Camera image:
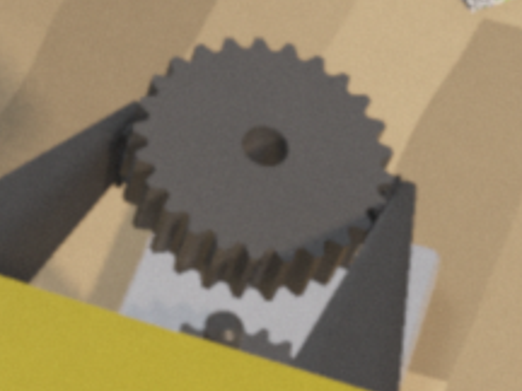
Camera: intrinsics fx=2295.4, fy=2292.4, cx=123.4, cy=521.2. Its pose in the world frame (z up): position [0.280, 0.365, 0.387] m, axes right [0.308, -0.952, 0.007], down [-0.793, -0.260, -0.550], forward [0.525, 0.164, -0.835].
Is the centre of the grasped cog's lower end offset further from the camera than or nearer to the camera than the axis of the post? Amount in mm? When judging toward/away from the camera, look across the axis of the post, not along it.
Further, 1.2 mm
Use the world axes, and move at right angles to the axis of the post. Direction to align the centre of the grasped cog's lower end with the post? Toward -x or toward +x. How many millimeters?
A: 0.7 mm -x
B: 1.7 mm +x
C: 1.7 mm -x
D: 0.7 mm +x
C
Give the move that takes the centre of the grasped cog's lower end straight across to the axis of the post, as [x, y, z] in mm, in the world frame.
[-1.7, 2.1, 0.0]
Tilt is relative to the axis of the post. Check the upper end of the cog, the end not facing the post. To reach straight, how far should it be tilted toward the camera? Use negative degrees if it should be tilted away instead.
-7°
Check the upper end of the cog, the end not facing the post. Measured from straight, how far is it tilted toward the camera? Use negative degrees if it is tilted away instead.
7°
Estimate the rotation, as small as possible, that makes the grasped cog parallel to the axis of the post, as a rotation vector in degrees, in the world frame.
[-12, 5, 0]
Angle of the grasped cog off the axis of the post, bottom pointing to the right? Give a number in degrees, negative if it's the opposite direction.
-11
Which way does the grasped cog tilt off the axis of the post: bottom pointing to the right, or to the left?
Left
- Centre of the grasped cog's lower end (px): [247, 188]
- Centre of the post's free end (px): [223, 321]
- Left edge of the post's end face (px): [211, 320]
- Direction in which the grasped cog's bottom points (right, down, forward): [-0.18, 0.42, 0.89]
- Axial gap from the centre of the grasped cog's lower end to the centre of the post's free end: 35.8 mm
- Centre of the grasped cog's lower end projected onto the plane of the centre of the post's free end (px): [237, 316]
